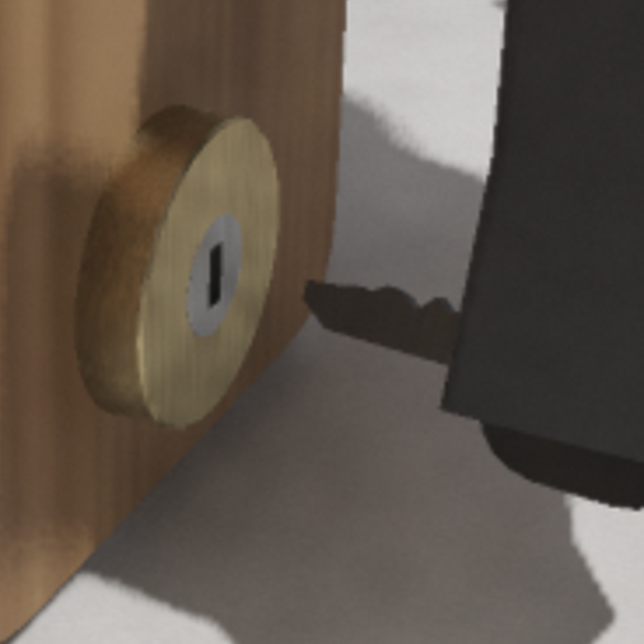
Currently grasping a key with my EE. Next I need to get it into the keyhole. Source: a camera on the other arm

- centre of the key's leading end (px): (310, 289)
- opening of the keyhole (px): (215, 275)
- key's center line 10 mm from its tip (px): (405, 317)
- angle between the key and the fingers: 93°
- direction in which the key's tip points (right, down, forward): [-0.86, -0.24, 0.45]
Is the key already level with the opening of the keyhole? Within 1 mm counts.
no
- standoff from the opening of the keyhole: 10.0 mm
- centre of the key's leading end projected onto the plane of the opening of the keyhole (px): (215, 267)
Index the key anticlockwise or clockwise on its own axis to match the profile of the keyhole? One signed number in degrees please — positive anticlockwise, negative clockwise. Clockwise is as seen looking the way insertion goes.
28
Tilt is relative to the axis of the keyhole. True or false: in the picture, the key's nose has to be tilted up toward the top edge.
False
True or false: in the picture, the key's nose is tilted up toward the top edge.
True
